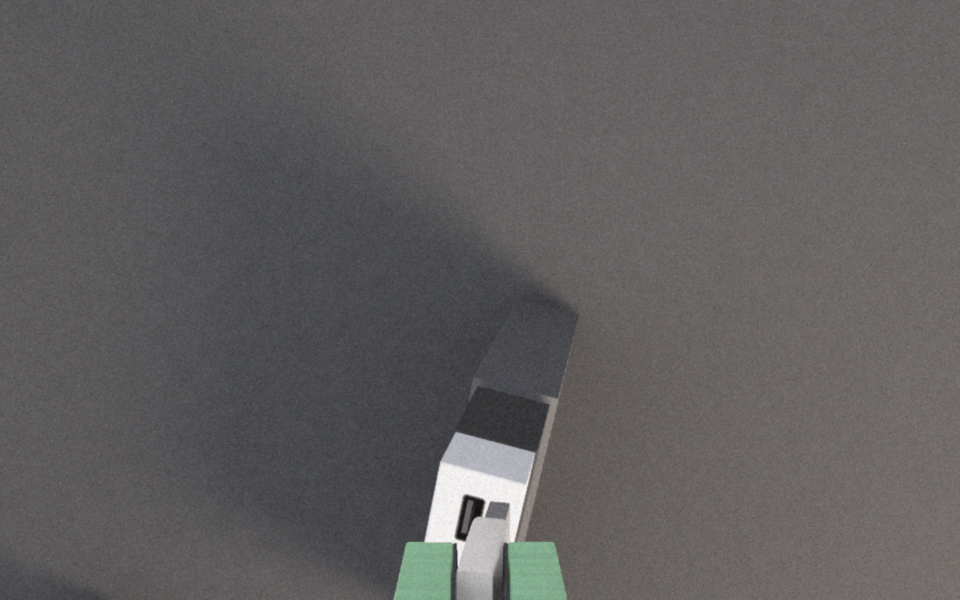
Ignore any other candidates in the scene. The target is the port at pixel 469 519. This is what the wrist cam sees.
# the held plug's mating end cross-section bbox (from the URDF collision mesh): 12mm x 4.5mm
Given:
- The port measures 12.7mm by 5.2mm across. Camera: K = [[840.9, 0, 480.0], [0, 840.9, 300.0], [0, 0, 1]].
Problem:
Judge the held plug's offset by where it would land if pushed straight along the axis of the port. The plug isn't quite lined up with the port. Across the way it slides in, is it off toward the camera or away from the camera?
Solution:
toward
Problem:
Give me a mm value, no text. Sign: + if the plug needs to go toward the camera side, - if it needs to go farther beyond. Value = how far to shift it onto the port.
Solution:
-20.3
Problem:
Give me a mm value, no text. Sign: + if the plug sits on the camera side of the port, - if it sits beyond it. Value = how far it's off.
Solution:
20.3
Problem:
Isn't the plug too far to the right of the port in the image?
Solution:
Yes
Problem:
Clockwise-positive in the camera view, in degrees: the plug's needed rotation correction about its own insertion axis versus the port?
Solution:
11°
